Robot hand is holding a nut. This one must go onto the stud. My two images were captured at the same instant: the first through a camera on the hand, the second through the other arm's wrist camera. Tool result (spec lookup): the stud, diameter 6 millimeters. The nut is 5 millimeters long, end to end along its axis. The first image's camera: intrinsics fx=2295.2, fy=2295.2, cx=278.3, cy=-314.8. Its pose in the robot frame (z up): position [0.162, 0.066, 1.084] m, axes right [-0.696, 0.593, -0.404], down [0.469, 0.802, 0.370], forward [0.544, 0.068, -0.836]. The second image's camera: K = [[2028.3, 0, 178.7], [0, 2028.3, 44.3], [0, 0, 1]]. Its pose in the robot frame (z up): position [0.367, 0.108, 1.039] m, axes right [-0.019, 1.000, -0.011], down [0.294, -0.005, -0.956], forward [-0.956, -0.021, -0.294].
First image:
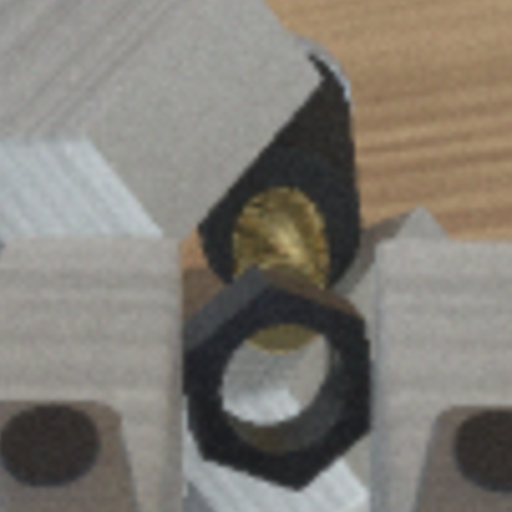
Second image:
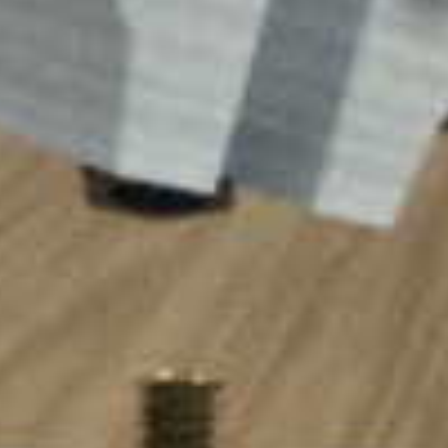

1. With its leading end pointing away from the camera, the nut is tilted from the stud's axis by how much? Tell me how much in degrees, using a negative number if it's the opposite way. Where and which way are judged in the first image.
6
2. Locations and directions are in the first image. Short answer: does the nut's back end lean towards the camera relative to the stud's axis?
Yes
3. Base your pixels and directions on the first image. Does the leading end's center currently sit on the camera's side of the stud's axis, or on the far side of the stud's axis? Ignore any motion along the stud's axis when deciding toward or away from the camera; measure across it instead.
Camera's side
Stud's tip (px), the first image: (279,308)
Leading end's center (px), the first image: (267,361)
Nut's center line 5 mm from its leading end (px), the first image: (284,388)
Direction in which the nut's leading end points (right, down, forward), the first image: [-0.18, 0.01, 0.98]
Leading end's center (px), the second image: (158,195)
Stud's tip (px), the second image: (179,376)
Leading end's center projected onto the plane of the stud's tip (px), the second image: (158,376)
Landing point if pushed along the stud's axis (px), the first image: (268,289)
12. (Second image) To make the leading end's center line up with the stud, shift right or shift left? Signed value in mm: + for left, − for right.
-1
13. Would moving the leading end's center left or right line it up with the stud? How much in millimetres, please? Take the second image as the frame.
Right, 1 mm
